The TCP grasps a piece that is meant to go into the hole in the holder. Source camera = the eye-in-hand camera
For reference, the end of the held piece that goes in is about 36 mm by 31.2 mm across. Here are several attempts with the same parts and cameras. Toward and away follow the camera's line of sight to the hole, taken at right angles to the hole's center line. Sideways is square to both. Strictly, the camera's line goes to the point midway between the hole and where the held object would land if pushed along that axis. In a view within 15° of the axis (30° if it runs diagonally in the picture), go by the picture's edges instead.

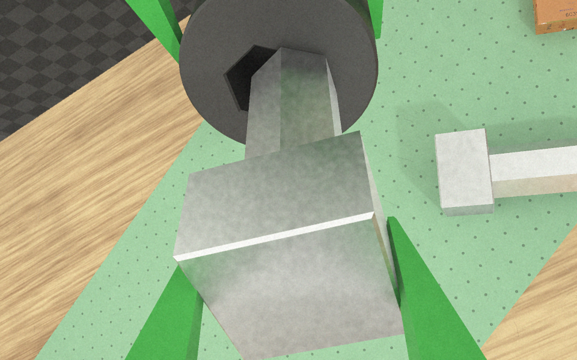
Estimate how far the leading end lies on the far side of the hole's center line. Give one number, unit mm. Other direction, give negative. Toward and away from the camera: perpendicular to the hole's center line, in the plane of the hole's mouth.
-3.5

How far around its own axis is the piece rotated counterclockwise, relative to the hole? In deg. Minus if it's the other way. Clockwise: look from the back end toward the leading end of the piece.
1.3

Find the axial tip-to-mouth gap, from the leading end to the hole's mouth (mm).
1.4 mm

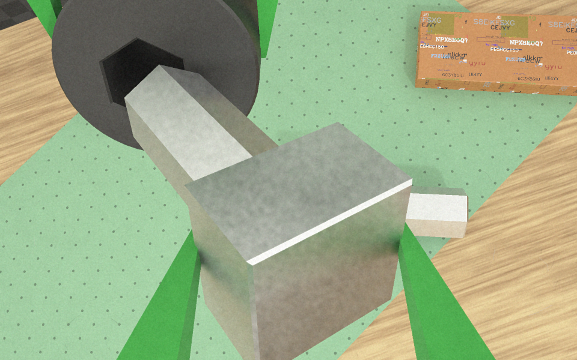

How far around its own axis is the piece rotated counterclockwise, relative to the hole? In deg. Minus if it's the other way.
-1.0

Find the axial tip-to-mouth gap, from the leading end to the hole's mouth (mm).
10.4 mm

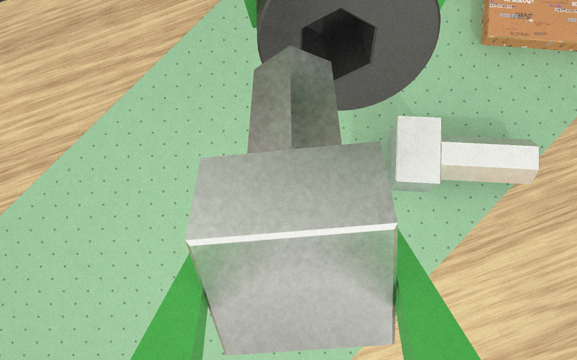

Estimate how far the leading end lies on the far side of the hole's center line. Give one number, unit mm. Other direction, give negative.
-5.3

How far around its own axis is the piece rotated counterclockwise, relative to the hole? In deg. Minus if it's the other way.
7.3

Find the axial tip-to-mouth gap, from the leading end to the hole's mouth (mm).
28.9 mm

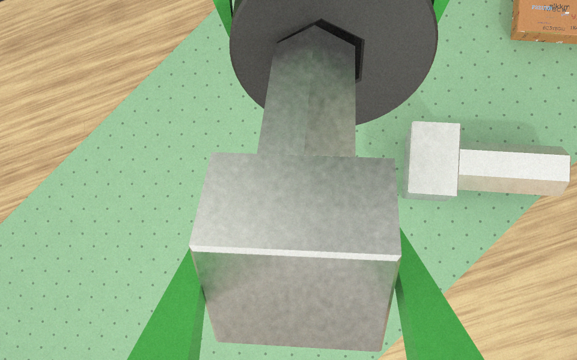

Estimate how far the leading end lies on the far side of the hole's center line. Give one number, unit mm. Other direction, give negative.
-0.6

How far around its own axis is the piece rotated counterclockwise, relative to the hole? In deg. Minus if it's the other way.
0.0

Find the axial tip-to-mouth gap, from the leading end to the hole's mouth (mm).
1.3 mm

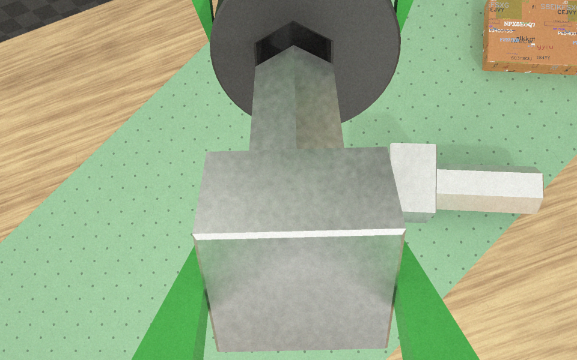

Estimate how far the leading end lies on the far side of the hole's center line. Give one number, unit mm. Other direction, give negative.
0.0

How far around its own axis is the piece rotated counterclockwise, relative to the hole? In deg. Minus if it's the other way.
0.0

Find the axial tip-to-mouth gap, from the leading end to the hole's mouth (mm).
17.0 mm
